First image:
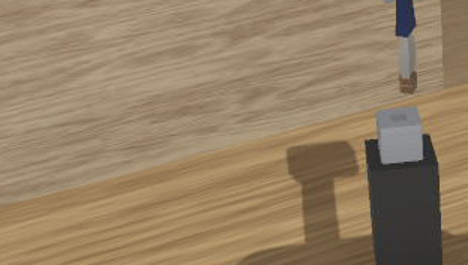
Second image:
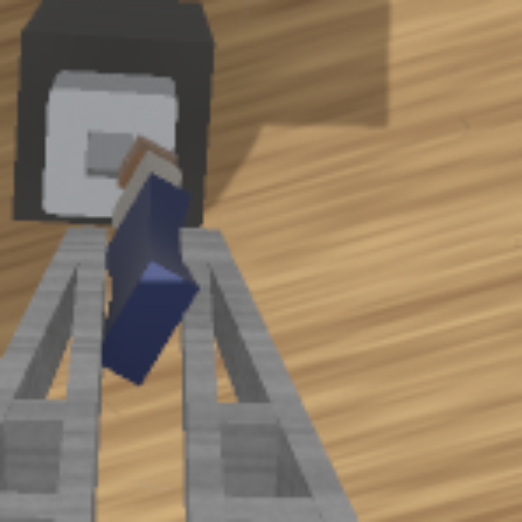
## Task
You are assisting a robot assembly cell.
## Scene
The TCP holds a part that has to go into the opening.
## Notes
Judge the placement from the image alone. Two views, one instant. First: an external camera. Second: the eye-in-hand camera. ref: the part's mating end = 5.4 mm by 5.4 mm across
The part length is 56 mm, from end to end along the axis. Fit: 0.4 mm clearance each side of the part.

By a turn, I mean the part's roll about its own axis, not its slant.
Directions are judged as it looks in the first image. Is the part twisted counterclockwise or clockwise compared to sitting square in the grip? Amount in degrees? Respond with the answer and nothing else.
clockwise, 29°
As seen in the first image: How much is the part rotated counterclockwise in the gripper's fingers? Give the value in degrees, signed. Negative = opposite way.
-29
